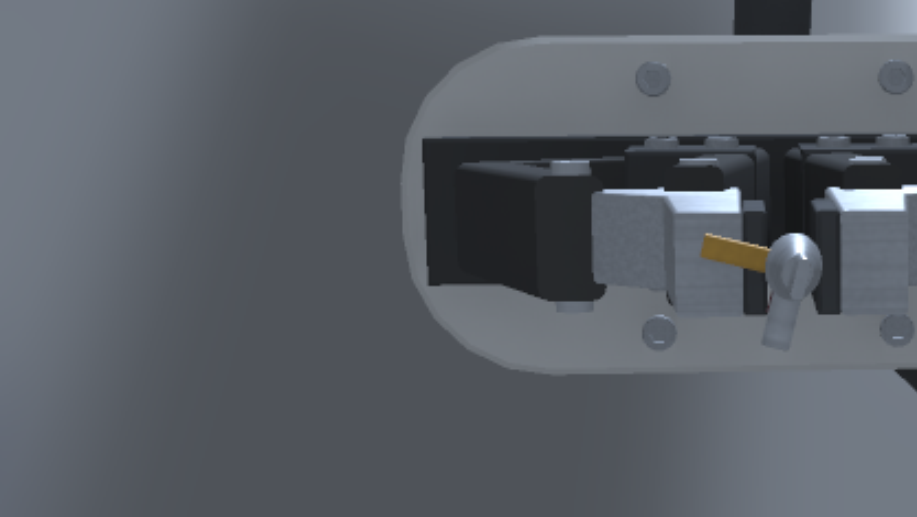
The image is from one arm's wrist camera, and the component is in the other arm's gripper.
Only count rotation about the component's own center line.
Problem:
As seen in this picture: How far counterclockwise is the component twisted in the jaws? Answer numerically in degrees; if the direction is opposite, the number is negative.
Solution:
-14.2

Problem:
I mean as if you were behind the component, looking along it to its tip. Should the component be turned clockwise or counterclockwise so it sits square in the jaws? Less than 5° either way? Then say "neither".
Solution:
clockwise

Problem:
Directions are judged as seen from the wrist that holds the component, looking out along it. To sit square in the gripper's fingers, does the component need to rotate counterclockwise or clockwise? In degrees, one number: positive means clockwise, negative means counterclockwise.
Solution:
14.2

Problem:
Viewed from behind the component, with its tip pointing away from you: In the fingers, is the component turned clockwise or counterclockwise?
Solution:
counterclockwise
